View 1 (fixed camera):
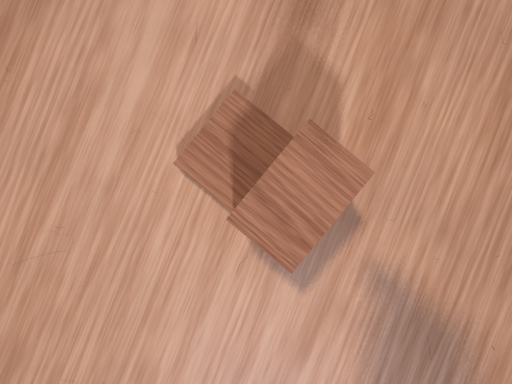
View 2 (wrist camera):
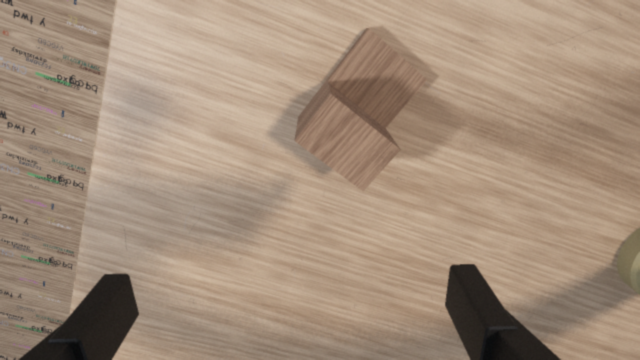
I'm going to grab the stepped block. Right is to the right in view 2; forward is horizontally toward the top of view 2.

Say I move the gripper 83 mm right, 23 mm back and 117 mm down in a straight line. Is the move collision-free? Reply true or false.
true
